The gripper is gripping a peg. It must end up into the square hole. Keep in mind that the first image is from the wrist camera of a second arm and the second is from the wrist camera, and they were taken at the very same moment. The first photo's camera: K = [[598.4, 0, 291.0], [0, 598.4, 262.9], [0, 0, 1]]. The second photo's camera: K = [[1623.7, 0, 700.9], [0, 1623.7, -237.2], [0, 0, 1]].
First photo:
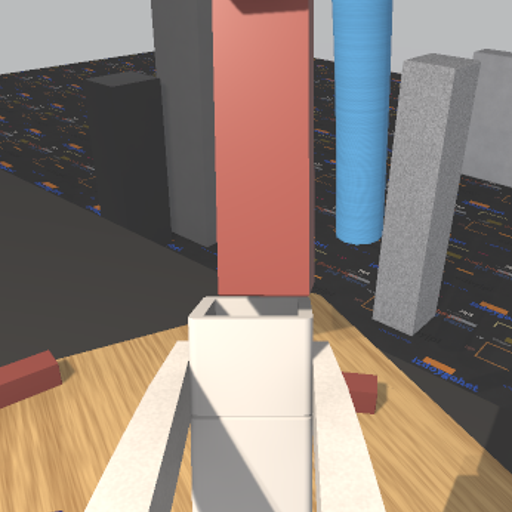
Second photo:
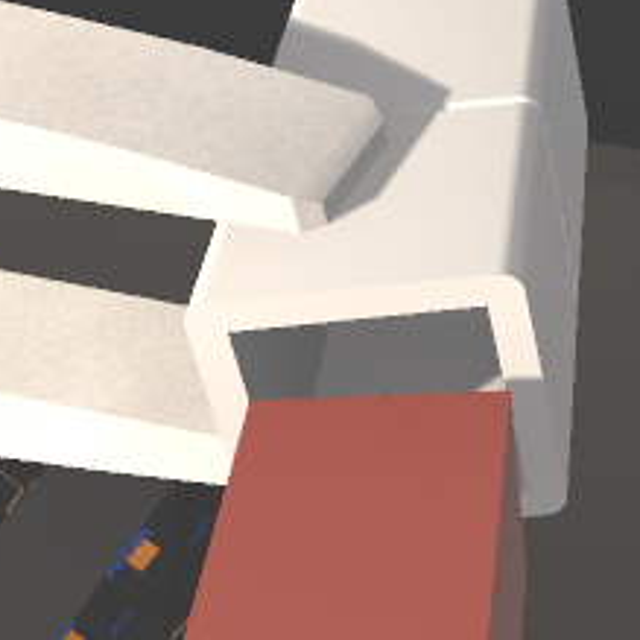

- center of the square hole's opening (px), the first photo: (253, 306)
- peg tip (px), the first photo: (269, 289)
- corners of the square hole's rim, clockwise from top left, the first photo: (215, 298), (297, 298), (298, 315), (203, 315)
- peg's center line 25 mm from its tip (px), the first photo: (268, 186)
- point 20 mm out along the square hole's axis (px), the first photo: (253, 224)
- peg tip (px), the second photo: (393, 484)
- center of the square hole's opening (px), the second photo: (382, 413)
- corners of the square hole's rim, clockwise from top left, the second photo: (227, 332), (487, 305), (527, 490), (284, 514)
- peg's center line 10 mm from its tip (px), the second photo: (376, 590)
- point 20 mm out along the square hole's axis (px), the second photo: (341, 629)
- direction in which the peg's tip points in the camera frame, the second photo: [-0.04, -0.43, 0.90]
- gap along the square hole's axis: 4.1 mm
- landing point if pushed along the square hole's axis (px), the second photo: (400, 444)
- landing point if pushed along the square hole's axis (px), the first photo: (269, 305)

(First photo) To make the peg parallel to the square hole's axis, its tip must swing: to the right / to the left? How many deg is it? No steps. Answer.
0°

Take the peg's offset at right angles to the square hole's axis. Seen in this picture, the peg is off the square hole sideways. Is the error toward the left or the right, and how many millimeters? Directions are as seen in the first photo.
Toward the right, 3.8 mm

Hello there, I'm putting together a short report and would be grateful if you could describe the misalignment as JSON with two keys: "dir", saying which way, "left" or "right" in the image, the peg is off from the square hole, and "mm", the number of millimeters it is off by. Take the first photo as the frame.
{"dir": "right", "mm": 3.8}

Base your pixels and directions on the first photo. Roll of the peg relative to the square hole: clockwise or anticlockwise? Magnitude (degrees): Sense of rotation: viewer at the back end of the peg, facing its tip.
5° clockwise

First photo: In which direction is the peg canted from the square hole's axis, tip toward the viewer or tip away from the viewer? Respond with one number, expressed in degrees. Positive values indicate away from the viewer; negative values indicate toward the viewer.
-1
